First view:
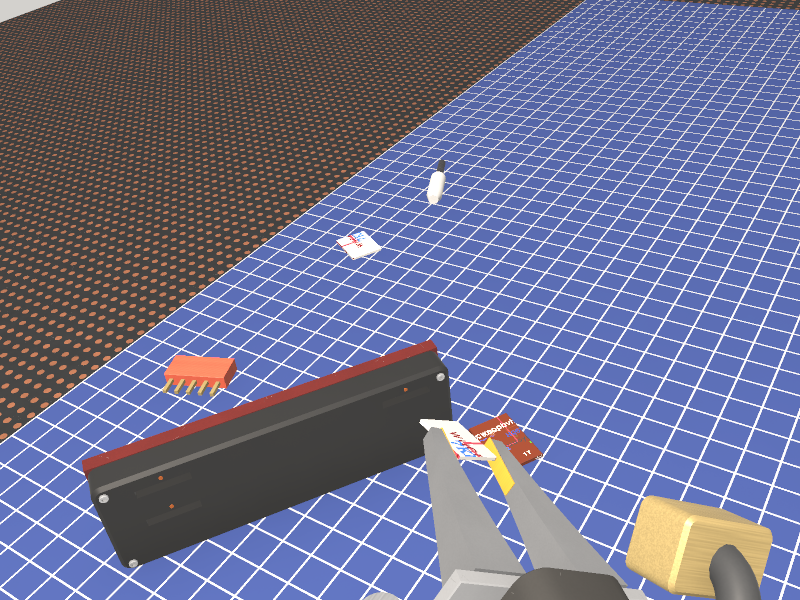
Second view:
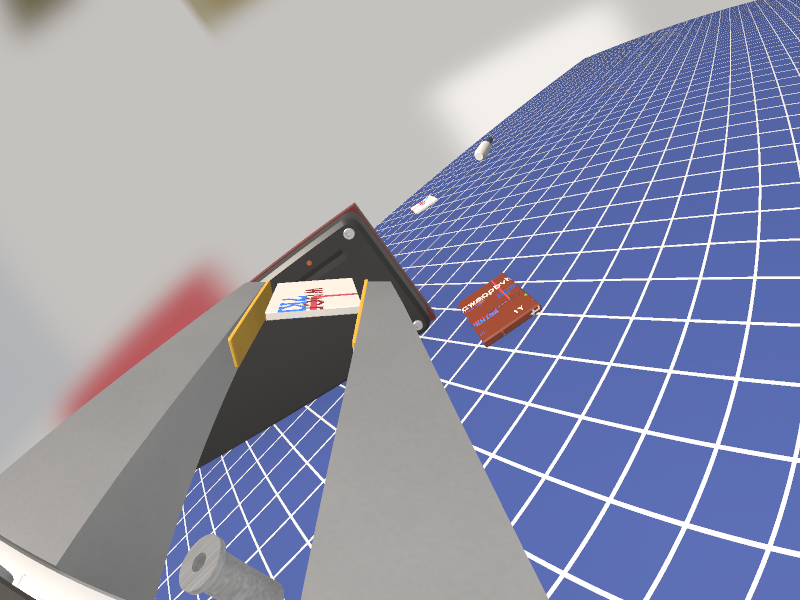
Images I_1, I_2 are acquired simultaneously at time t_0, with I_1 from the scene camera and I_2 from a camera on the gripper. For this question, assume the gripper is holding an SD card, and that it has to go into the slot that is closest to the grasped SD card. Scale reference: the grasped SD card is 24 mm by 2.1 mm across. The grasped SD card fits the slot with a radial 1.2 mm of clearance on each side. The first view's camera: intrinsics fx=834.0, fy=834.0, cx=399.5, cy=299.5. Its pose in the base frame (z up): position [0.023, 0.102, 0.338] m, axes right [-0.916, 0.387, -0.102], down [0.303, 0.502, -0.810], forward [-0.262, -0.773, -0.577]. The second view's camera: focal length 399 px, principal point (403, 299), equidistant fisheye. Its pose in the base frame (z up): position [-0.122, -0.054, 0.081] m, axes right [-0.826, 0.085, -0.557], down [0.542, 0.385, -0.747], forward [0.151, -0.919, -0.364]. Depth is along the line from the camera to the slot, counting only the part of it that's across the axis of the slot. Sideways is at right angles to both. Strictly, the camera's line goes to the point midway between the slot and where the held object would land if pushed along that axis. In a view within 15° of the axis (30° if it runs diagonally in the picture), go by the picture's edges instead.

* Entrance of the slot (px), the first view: (406, 396)
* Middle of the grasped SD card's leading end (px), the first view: (438, 421)
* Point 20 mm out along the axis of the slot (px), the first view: (422, 420)
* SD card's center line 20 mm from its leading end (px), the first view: (462, 444)
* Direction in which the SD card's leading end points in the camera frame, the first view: [-0.53, -0.42, 0.74]
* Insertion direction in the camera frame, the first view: [-0.39, -0.50, 0.77]
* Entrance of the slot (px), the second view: (317, 272)
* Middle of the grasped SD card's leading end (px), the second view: (315, 283)
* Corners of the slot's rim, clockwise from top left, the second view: (288, 287), (340, 249), (347, 258), (295, 295)
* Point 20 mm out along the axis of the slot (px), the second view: (310, 291)
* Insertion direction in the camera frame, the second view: [-0.08, -0.38, 0.92]
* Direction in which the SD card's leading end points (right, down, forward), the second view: [-0.20, -0.26, 0.94]
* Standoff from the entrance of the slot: 27.3 mm
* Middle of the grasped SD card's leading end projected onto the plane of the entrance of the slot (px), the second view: (323, 258)
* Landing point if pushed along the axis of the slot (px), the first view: (415, 388)
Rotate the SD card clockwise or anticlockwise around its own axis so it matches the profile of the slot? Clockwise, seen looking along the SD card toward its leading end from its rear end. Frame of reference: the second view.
Anticlockwise
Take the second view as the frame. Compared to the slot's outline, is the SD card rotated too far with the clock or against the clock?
with
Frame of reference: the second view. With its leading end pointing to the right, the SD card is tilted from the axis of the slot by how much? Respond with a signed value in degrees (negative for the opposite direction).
-4
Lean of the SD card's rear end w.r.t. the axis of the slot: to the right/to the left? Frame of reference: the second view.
Right
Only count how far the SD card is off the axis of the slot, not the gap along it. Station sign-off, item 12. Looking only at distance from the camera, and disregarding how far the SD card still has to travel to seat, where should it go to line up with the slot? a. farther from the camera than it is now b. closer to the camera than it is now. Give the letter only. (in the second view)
a
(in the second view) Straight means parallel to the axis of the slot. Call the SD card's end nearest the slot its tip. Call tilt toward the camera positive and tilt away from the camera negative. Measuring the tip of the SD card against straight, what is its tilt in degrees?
-9°
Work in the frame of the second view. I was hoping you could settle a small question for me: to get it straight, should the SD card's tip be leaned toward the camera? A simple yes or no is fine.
Yes
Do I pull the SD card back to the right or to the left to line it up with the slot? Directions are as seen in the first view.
left
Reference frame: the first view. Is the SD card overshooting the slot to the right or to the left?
right
